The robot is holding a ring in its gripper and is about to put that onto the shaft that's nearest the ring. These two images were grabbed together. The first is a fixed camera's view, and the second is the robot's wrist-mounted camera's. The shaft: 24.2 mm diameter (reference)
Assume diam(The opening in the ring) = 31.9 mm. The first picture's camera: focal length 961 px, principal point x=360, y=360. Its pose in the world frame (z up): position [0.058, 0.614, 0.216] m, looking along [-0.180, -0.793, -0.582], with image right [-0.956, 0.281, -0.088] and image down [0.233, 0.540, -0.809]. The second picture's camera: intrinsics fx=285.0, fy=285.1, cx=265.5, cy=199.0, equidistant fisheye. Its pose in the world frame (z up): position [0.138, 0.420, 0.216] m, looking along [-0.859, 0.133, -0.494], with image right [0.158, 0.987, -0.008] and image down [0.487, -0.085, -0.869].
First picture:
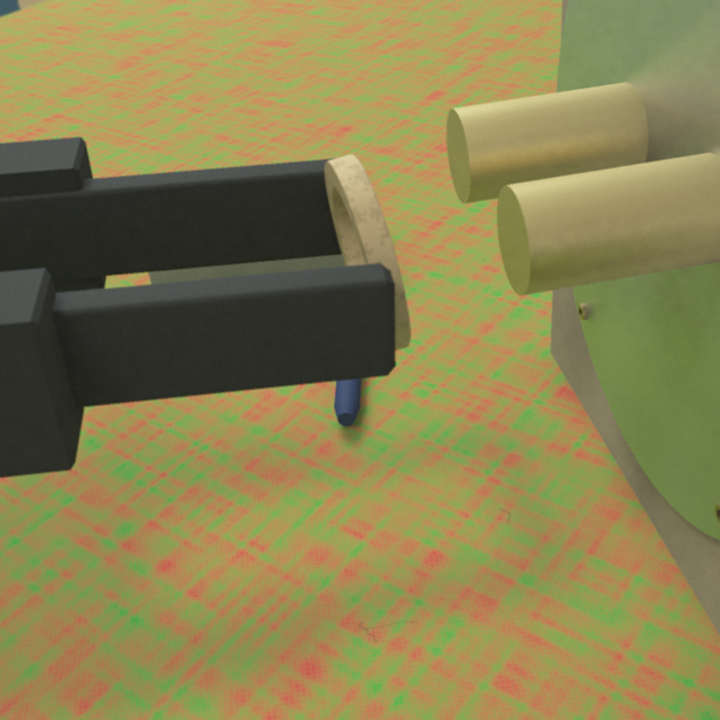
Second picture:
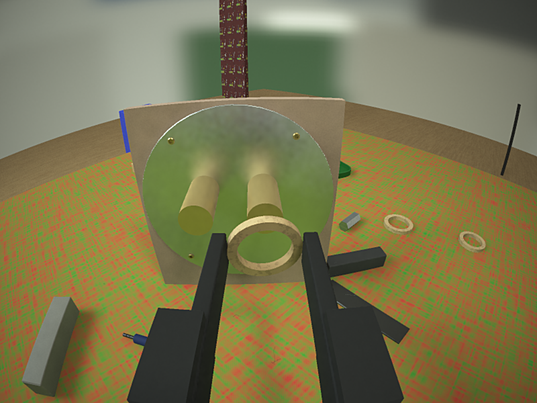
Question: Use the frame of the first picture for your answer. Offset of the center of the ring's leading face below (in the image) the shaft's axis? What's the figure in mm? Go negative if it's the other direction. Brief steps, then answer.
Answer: Leading end at x=379, y=251, shaft at x=512, y=241
Gap along the axis ≈ 29.3 mm
Pushed straight on, it lands at x=510, y=230
Its miss has a component of 11.0 px up in the image
Scale that way ≈ 4.61 px/mm
Offset = 11.0 / 4.61 = 2.4 mm
Answer: -2.4
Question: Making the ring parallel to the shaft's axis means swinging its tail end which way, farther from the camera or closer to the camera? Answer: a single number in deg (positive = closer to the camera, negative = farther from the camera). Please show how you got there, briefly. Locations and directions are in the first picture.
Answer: If it were straight, the ring would be seen about 83° from end-on
It's seen about 82° from end-on
Its tail end leans 83 - 82 = 1° closer to the camera, so its leading end points farther from the camera
Answer: -1
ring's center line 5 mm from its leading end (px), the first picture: x=356, y=258
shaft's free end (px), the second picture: x=265, y=219
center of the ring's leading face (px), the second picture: x=264, y=244
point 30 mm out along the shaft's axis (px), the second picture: x=267, y=247
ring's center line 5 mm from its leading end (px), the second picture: x=265, y=251
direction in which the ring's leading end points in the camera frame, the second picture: [-0.12, -0.58, 0.81]
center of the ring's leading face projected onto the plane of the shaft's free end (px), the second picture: x=262, y=217
